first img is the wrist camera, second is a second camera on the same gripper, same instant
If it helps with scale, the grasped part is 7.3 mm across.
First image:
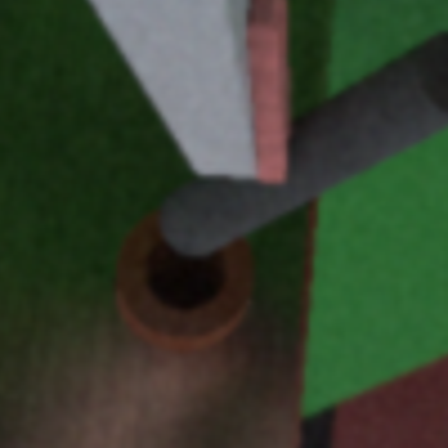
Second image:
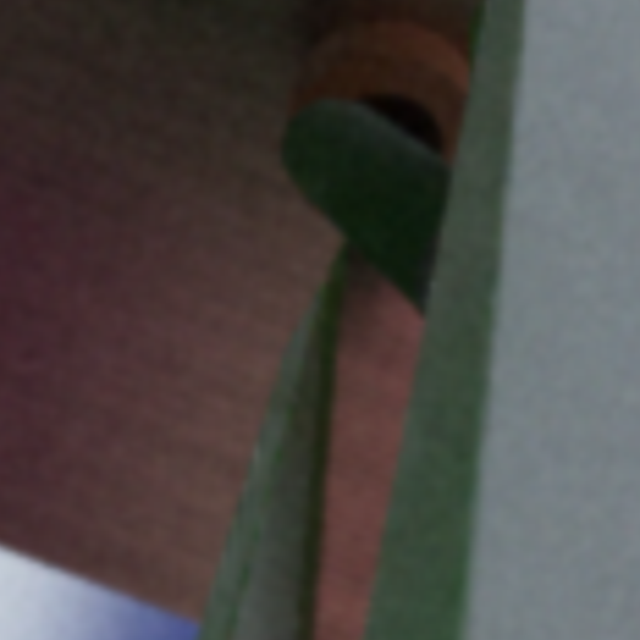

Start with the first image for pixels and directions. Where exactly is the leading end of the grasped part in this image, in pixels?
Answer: (193, 220)
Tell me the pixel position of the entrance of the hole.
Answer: (185, 270)
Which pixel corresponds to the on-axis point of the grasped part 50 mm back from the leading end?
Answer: (428, 88)
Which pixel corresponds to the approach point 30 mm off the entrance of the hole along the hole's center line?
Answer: (201, 191)
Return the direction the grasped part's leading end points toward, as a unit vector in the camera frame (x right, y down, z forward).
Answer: [-0.50, 0.32, 0.81]
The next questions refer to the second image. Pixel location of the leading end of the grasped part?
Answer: (333, 150)
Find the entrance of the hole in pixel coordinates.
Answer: (384, 146)
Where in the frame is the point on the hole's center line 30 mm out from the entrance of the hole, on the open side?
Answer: (392, 354)
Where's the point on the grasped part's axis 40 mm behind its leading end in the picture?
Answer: (436, 235)
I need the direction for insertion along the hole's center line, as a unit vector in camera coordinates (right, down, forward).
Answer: [-0.05, -0.41, 0.91]
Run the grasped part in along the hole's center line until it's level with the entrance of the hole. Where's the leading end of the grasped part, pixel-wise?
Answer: (333, 122)
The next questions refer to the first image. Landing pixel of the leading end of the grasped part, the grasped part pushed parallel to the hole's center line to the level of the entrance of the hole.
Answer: (190, 232)
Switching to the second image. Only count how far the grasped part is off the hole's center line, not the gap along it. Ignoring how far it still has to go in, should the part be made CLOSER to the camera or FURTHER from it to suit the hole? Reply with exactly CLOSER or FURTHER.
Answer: FURTHER
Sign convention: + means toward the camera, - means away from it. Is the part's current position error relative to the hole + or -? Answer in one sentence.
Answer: The error is +.
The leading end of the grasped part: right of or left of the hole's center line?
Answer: left
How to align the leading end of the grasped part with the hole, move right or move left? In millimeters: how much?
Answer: right, 4 mm
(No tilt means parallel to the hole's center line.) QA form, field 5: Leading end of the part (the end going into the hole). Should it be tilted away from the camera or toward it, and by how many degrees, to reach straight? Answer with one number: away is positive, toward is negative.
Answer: -18°
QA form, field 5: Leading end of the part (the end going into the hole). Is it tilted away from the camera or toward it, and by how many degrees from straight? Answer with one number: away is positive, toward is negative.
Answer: 18°
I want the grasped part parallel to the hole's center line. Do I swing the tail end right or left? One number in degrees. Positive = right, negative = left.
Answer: -9
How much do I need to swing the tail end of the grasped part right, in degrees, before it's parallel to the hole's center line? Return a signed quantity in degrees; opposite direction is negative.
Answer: -9
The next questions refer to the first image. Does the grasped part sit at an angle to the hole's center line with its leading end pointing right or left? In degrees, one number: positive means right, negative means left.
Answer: -20
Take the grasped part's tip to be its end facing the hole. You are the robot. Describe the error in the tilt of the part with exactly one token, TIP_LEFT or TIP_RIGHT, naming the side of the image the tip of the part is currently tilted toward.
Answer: TIP_LEFT
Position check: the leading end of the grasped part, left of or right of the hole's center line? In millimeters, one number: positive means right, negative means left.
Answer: 0
